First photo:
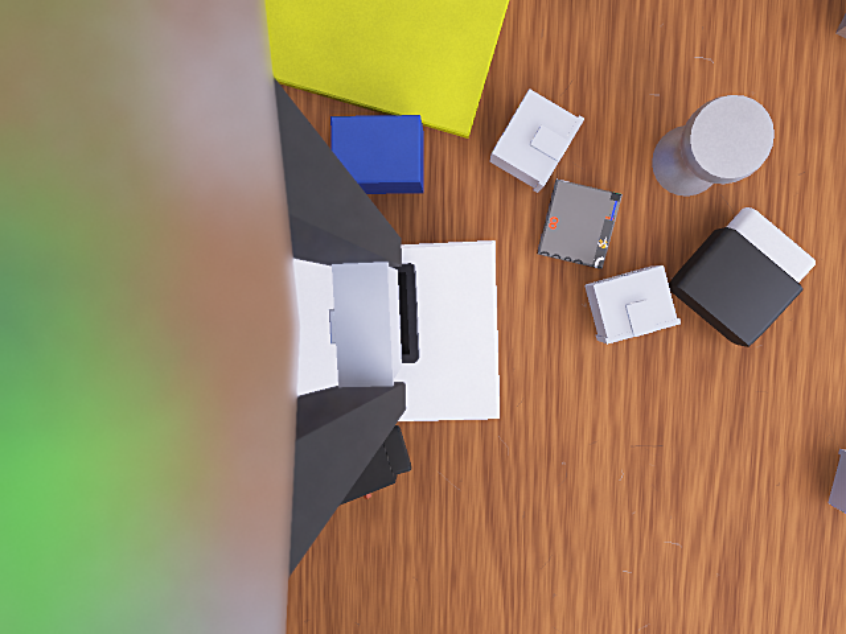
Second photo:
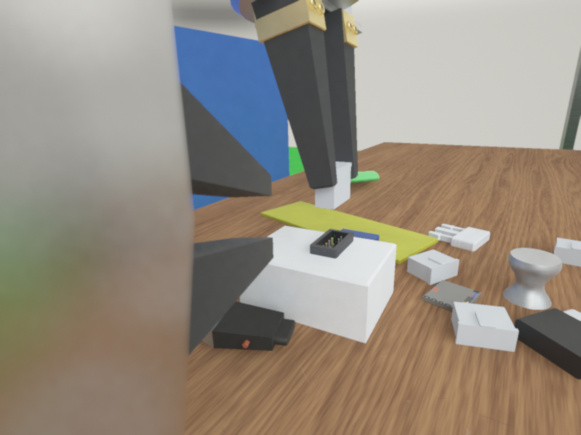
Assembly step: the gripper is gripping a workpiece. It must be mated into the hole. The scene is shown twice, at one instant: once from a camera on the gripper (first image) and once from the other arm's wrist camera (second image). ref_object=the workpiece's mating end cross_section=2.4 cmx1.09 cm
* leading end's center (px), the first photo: x=378, y=319
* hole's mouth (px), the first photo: x=388, y=314
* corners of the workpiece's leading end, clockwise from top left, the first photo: x=353, y=271, x=397, y=270, x=401, y=366, x=358, y=368
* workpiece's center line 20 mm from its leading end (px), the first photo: x=363, y=325
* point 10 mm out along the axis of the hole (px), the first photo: x=384, y=316
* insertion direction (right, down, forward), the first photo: [0.05, -0.08, 1.00]
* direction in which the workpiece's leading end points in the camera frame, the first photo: [0.05, -0.07, 1.00]
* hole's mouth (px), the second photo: x=332, y=238
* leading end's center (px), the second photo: x=333, y=202
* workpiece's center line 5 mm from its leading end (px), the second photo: x=333, y=194
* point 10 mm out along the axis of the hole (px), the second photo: x=332, y=222
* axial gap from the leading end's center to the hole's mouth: 21.8 mm
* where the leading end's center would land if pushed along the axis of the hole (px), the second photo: x=332, y=238
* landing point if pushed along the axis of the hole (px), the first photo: x=389, y=314
